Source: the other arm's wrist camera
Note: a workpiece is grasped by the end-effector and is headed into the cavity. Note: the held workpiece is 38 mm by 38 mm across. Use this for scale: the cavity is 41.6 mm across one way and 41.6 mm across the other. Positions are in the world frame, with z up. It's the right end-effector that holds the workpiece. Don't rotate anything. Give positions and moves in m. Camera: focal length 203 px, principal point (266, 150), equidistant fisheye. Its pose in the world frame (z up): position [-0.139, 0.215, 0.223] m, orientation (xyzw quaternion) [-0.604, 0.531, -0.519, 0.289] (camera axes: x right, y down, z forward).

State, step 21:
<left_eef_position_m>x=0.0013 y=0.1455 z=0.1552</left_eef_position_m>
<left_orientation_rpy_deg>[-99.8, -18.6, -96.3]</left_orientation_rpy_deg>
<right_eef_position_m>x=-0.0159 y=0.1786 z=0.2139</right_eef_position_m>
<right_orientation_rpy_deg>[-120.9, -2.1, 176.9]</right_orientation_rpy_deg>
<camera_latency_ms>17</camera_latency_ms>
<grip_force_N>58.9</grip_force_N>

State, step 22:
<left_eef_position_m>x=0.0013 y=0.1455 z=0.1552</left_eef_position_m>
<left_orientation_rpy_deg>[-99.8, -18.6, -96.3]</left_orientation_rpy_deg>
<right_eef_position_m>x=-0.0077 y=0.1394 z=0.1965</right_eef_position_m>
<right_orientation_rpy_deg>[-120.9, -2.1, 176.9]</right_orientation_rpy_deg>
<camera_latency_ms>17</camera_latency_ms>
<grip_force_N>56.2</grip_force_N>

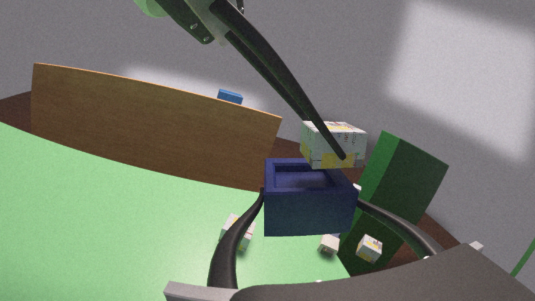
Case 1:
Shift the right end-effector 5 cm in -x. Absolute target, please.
x=-0.0577 y=0.1394 z=0.1965
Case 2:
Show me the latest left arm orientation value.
[-99.8, -18.6, -96.3]
